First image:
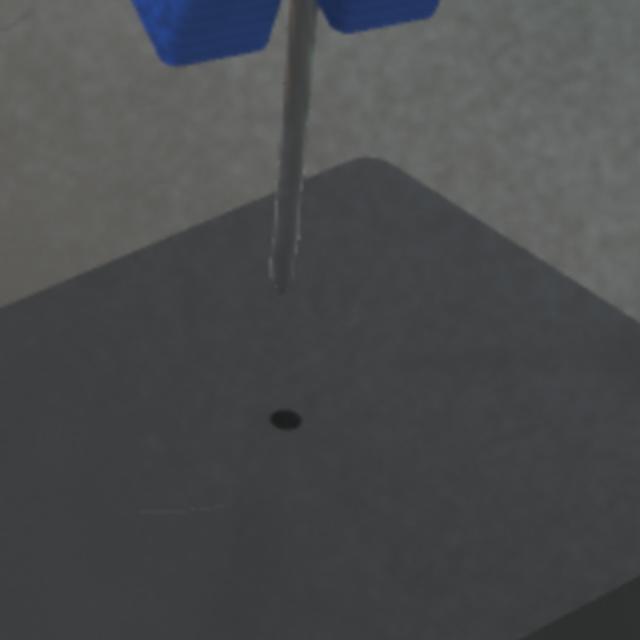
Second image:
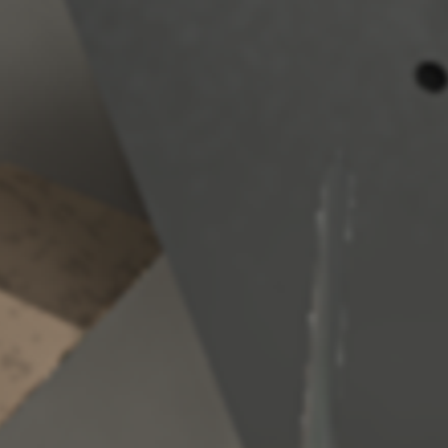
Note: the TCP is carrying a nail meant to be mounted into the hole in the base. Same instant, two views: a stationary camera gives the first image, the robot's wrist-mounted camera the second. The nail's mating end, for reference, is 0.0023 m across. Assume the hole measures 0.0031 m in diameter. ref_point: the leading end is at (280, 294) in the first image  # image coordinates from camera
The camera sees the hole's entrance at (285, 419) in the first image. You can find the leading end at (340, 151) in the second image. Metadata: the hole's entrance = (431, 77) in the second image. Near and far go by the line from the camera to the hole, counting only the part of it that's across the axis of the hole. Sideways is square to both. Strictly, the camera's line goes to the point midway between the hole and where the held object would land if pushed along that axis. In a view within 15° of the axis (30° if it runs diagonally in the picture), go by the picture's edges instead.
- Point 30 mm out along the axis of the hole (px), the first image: (318, 158)
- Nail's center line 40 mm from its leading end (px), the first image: (303, 11)
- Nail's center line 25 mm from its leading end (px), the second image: (323, 389)
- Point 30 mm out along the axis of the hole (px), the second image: (304, 277)
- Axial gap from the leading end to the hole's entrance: 12.7 mm
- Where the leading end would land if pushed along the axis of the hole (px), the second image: (392, 73)
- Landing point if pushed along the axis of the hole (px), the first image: (268, 399)
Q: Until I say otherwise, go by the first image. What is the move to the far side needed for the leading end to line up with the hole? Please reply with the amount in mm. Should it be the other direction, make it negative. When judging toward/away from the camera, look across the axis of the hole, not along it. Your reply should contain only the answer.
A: -2.9
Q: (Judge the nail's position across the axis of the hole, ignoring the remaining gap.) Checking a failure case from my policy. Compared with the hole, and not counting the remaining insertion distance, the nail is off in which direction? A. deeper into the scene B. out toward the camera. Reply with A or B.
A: A
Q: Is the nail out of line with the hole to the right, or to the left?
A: left
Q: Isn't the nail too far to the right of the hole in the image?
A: No
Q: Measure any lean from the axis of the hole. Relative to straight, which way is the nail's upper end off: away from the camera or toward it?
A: Its upper end is off toward the camera.
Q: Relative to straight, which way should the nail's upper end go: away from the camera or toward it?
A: Its upper end should go away from the camera.
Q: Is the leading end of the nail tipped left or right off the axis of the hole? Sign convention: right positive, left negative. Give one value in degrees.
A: 1
